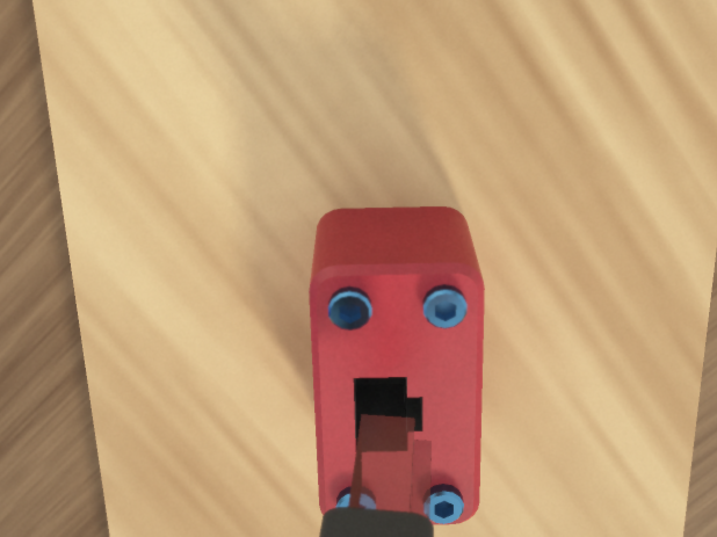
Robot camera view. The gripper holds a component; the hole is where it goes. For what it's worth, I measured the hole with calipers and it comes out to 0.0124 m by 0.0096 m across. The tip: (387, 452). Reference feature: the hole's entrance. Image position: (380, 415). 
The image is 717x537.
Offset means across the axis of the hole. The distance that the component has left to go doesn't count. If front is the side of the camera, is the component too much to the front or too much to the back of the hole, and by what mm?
Too much to the front, 2.6 mm.
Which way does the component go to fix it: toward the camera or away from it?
Away from the camera, 2.6 mm.
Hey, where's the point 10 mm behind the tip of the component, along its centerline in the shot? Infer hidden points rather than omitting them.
(381, 517)
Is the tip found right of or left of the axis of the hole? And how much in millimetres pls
0.7 mm right
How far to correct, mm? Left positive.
0.7 mm
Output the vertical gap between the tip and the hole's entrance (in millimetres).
10.2
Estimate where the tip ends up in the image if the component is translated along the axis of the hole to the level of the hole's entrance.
(385, 399)
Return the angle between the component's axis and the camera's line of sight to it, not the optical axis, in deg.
43
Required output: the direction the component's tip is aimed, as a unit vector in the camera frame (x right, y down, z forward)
[0.10, -0.33, 0.94]
